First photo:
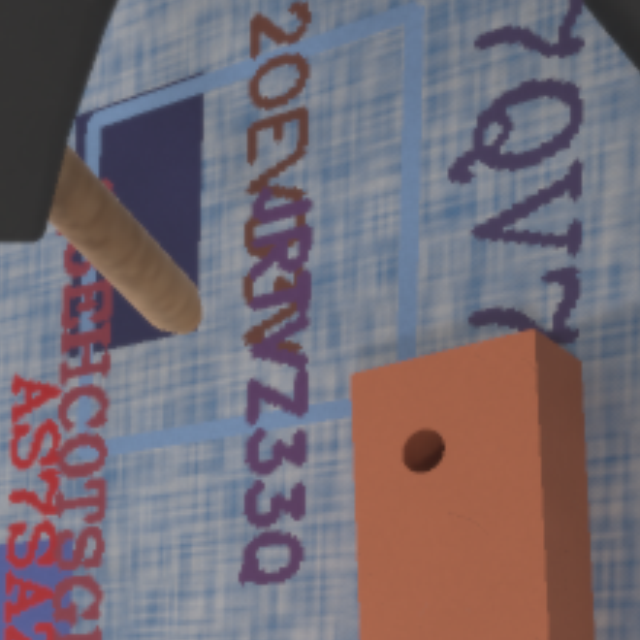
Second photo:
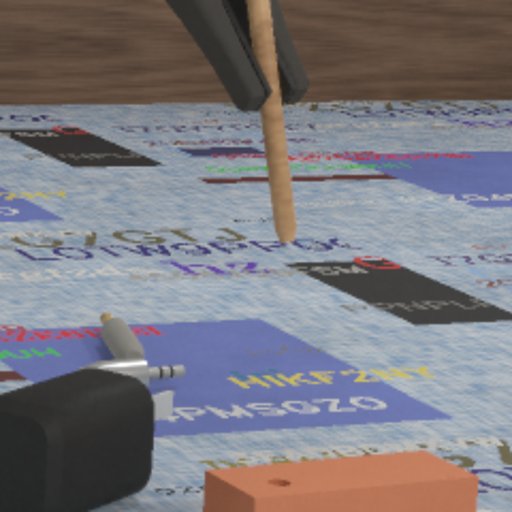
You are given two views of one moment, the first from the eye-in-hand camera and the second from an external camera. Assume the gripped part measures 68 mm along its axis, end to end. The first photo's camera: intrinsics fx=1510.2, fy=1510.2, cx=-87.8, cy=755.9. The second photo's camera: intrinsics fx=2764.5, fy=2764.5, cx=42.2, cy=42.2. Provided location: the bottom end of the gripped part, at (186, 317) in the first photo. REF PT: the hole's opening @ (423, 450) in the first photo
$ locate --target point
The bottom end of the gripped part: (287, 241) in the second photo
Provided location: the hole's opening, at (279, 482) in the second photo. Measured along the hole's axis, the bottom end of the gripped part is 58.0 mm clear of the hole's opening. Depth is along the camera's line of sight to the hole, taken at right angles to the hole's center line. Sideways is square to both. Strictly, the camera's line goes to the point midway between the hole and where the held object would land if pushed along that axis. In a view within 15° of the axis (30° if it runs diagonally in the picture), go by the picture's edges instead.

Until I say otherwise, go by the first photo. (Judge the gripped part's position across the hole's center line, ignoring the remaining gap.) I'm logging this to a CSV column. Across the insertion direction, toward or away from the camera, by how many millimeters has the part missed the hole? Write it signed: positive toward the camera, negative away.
0.9

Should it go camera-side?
No.

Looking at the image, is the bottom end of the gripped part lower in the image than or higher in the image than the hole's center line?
higher

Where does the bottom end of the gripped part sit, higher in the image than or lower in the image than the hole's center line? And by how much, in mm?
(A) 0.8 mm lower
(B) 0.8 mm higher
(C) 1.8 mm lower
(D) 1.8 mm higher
D

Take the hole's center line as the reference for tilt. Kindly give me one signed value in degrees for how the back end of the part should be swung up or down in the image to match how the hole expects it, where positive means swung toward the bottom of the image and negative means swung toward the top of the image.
+11°

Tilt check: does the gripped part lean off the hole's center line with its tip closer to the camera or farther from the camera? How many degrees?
farther, 4°

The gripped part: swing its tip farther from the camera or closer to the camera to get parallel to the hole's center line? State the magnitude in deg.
closer, 4°
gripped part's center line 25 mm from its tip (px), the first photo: (67, 193)
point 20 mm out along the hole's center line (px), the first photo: (350, 416)
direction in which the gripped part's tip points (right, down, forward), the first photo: [0.54, 0.18, 0.82]
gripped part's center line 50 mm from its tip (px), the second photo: (261, 30)
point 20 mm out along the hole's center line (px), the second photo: (284, 400)
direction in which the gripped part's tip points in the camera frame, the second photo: [0.12, 0.99, 0.04]
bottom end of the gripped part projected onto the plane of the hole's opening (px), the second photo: (272, 480)
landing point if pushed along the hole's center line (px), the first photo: (436, 440)

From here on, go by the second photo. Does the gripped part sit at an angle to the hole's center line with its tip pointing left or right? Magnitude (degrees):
right, 11°

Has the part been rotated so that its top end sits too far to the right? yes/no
no
